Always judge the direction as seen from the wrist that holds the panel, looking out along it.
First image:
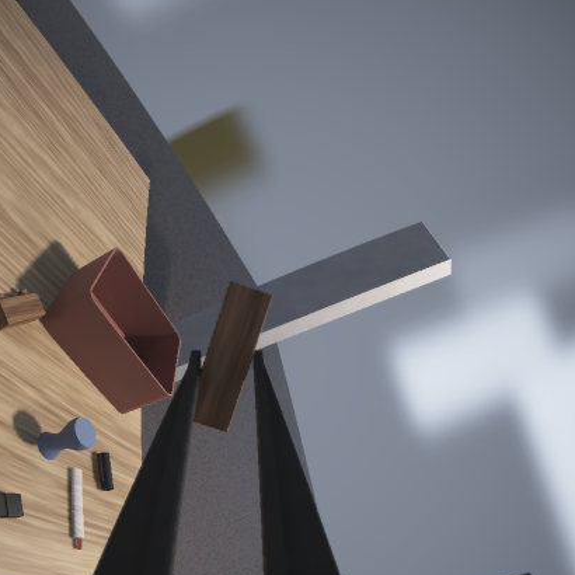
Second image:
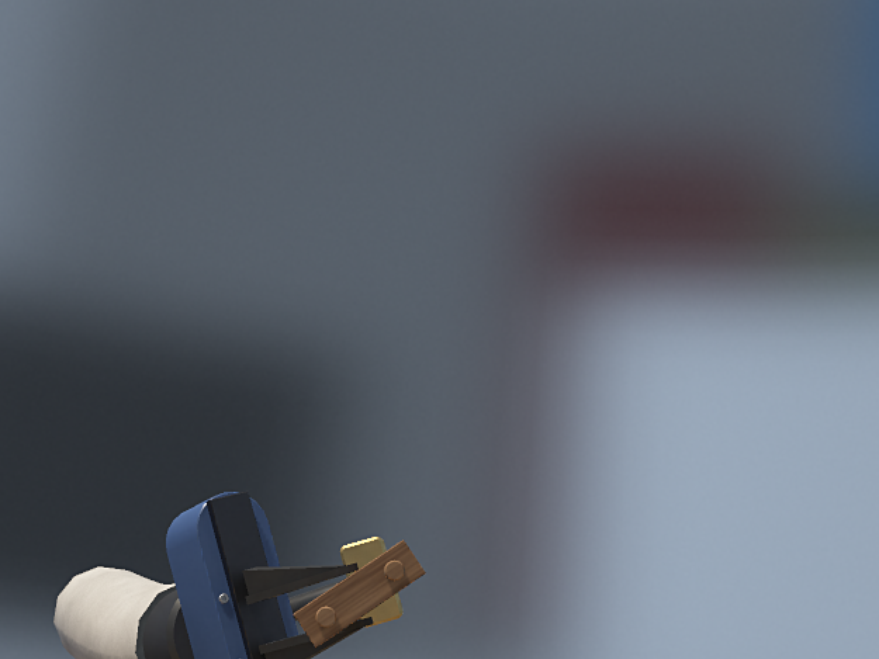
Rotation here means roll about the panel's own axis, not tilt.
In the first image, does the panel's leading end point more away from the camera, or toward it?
Away

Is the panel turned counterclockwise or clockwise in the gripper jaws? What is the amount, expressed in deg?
Clockwise, 18.2°
